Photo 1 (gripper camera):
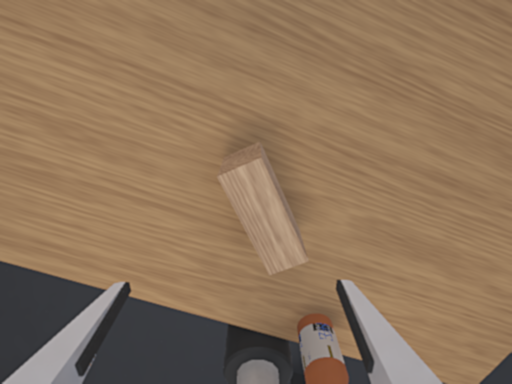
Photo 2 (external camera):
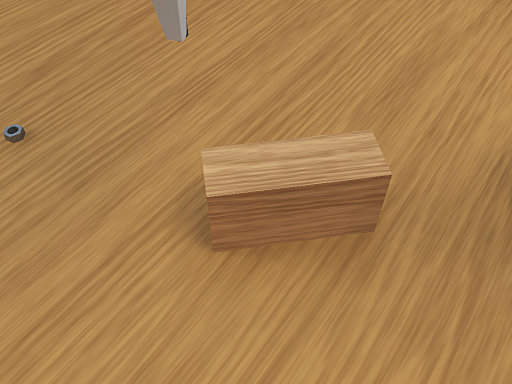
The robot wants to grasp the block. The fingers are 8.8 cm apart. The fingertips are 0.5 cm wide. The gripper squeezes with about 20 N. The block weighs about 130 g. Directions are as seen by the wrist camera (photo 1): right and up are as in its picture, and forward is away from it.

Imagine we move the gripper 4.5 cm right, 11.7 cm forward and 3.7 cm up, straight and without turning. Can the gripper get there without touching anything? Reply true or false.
false

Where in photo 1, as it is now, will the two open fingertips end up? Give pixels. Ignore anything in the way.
(245, 196) and (351, 195)

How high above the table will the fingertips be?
4.7 cm

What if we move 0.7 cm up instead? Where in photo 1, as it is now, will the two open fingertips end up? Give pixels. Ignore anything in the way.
(130, 269) and (335, 267)

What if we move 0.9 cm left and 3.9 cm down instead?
(109, 377) and (314, 375)

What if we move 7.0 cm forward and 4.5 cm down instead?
(176, 318) and (306, 317)

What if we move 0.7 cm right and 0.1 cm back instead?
(146, 286) and (352, 284)

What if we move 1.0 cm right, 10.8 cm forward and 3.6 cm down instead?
(202, 286) and (311, 285)

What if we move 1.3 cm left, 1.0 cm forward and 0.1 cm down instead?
(110, 281) and (301, 279)

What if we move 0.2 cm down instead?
(129, 289) and (334, 287)
